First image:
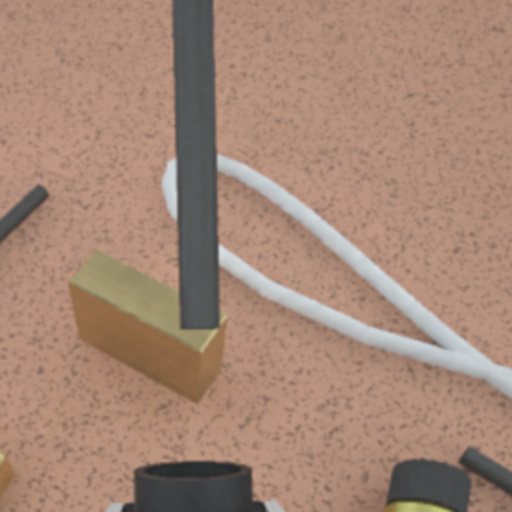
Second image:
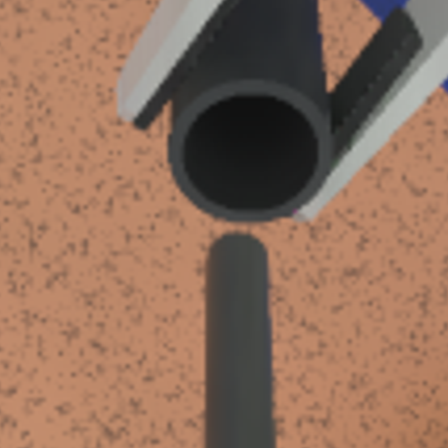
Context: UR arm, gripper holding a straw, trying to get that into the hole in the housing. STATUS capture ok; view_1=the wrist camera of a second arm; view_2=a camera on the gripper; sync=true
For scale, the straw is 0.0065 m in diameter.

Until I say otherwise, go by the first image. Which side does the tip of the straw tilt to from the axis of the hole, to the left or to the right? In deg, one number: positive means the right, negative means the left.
0
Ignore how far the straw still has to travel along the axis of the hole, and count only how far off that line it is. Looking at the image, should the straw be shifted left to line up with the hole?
Yes
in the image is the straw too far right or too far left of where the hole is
too far right
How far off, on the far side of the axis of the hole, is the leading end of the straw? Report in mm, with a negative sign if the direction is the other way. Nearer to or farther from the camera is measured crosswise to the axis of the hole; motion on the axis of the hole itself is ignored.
0.5
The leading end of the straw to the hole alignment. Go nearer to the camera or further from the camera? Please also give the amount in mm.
nearer, 0.5 mm
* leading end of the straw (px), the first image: [200, 329]
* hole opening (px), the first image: [192, 469]
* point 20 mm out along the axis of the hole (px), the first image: [189, 344]
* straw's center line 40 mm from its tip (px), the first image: [194, 72]
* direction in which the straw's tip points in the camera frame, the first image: [0.03, 1.00, 0.06]
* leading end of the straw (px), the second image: [237, 258]
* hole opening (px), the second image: [250, 154]
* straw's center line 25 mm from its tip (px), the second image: [239, 408]
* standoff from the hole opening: 22.5 mm
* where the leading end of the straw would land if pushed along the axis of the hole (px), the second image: [235, 150]
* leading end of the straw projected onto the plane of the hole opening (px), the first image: [203, 468]
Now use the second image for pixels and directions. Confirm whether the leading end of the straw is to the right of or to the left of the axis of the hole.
left
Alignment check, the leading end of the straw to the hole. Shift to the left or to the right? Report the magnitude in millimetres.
right, 1.7 mm
